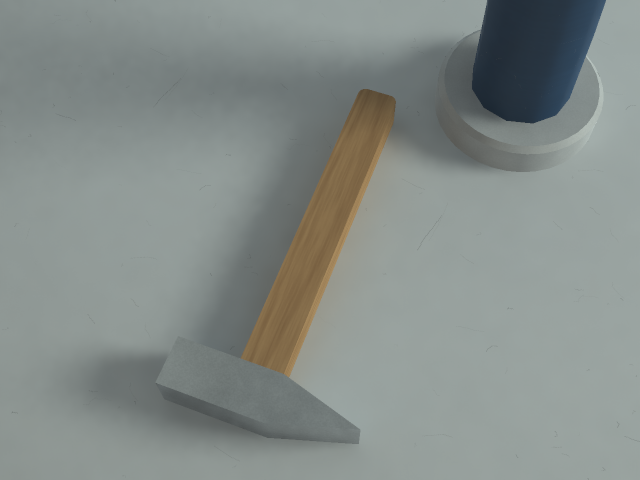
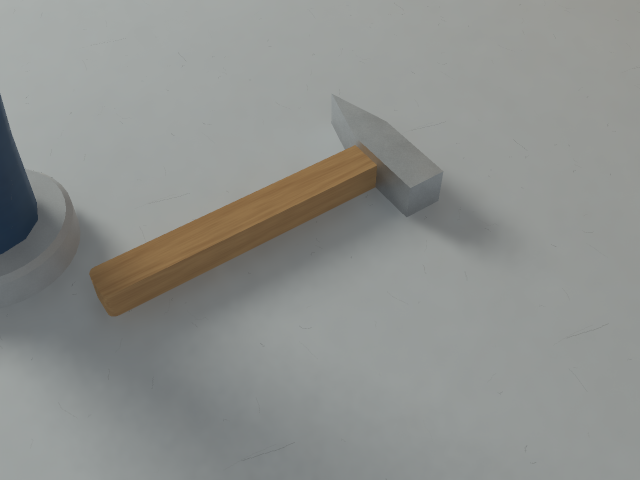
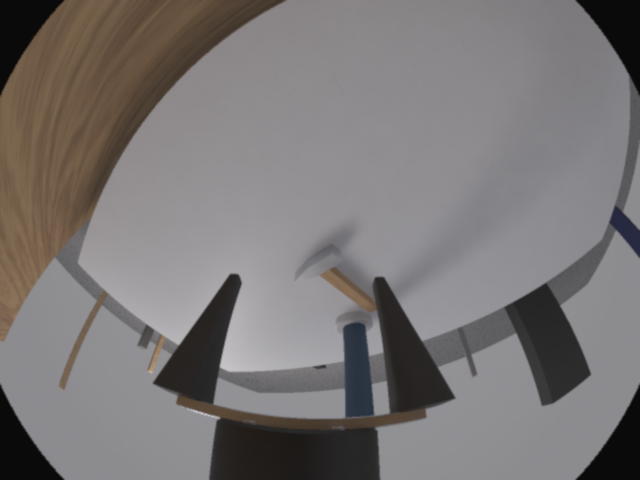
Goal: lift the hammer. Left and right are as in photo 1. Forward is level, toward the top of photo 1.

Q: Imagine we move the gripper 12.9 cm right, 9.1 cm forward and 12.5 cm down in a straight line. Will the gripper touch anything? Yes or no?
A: No
